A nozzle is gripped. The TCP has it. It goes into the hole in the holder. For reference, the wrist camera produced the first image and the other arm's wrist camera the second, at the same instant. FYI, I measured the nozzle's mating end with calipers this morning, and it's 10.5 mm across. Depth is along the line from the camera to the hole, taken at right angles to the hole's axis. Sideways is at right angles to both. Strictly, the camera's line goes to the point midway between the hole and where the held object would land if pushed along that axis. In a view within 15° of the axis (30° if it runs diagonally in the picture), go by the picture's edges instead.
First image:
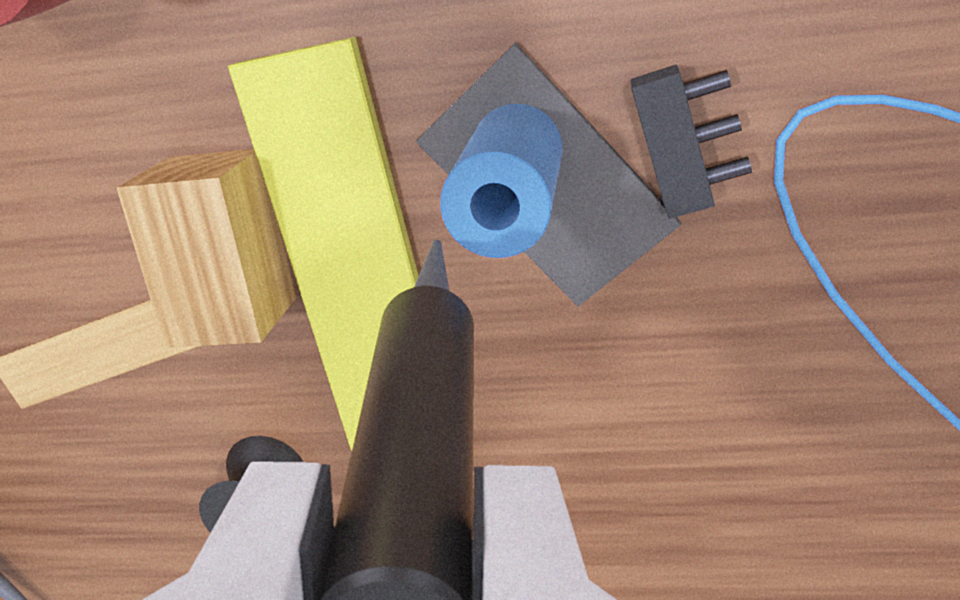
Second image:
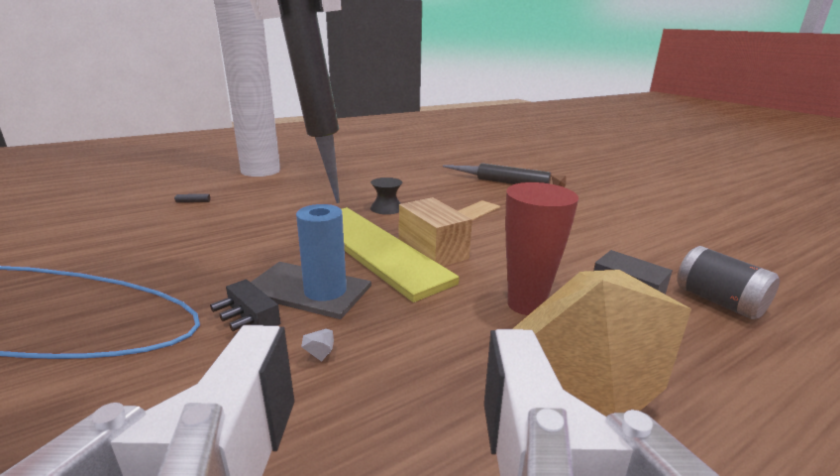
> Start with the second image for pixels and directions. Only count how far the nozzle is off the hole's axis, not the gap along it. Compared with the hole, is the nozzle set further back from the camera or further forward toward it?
Further back

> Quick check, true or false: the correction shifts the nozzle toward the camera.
True

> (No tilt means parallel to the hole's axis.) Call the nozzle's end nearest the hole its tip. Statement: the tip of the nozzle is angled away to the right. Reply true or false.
true

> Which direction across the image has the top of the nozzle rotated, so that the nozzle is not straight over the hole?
Left

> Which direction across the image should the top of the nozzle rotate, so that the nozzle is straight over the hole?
Right

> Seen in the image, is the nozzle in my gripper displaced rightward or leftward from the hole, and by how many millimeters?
Rightward, 10.9 mm

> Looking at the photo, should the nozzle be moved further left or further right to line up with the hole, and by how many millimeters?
Further left, 10.9 mm
